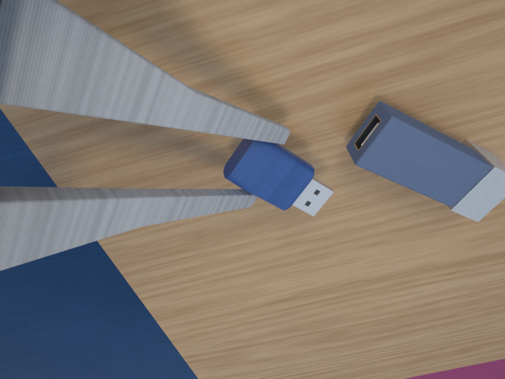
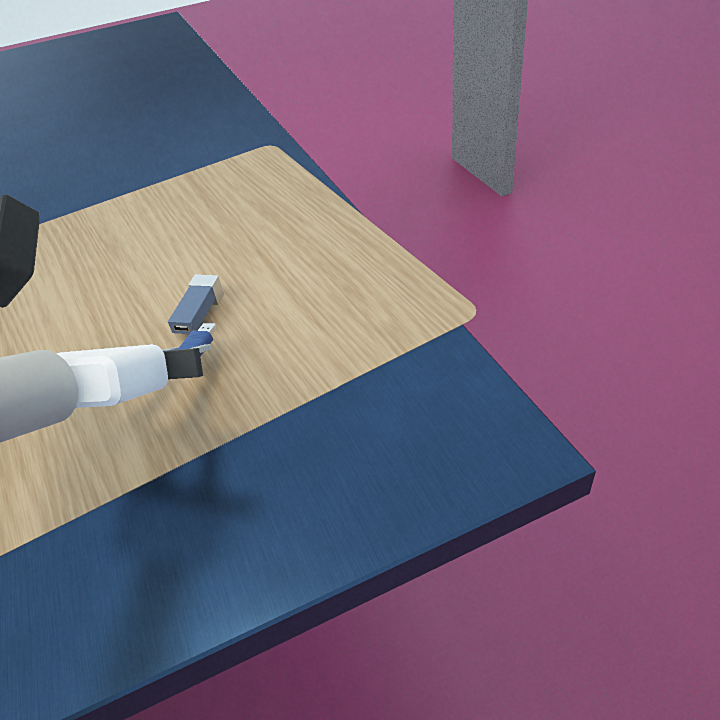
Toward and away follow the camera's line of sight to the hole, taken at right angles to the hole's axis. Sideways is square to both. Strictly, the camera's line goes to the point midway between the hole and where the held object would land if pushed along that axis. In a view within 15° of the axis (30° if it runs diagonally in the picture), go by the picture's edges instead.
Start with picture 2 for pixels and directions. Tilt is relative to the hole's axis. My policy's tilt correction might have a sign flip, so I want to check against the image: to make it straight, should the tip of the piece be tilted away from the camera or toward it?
The tip should be tilted away from the camera.

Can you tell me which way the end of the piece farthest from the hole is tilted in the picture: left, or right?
Left

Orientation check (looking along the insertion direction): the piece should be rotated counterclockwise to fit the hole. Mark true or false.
False

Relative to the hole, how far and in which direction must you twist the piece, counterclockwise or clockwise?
Twist it 10° clockwise.

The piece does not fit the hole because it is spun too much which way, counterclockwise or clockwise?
counterclockwise

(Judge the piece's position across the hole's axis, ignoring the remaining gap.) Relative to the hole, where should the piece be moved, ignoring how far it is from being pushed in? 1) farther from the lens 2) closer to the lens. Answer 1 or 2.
1

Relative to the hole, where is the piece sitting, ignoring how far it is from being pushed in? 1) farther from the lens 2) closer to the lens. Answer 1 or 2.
2

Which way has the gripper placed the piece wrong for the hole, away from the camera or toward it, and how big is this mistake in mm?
Toward the camera, 22.4 mm.

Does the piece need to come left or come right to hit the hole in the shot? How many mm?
Left, 18.7 mm

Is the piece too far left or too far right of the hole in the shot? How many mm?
Right, 18.7 mm

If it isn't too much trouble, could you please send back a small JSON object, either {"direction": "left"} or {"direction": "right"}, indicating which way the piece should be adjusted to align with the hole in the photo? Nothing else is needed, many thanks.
{"direction": "left"}
